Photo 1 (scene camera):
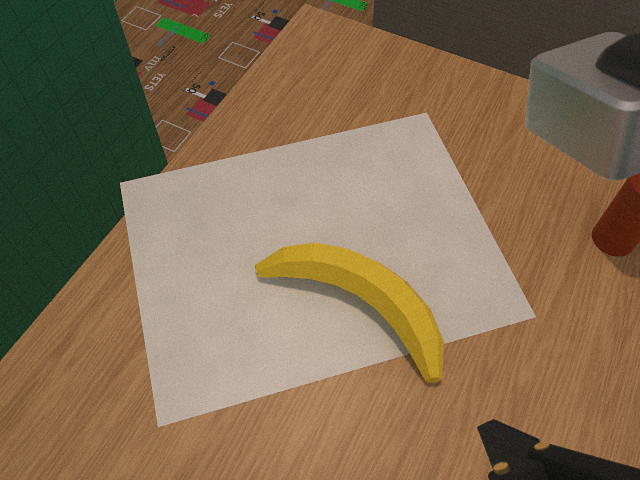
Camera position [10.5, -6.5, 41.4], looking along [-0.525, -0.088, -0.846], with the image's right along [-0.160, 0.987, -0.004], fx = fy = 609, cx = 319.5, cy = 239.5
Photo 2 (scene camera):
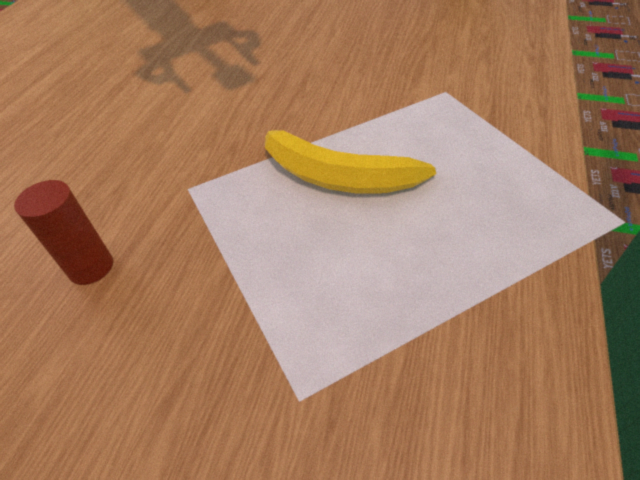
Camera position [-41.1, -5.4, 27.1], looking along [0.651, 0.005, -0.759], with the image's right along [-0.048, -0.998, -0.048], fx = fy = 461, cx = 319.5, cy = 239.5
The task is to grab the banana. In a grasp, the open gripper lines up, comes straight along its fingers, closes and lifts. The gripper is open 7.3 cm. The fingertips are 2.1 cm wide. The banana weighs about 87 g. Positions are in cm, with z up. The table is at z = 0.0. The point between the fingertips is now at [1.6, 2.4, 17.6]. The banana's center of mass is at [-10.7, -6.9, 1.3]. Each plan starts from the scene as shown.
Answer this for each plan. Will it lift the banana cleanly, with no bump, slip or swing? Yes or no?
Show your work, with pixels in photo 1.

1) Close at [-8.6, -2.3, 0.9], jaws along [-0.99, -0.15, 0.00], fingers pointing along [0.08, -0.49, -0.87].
Open fingertips: [427, 373] and [419, 280]
Their height above the table: 0.9 cm
Way in: a finger hits the banana at [438, 373].
Answer: No

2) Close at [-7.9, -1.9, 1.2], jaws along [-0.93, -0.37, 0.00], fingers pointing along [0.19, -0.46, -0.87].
Open fingertips: [412, 288] and [444, 382]
Their height above the table: 1.2 cm
Way in: a finger hits the banana at [406, 283].
Answer: No

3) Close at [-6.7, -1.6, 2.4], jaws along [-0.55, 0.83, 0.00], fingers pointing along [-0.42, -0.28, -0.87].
Open fingertips: [386, 364] and [479, 323]
Their height above the table: 2.4 cm
Way in: clear.
Between the pads: nothing. They close 0.2 cm short of it.
Answer: No
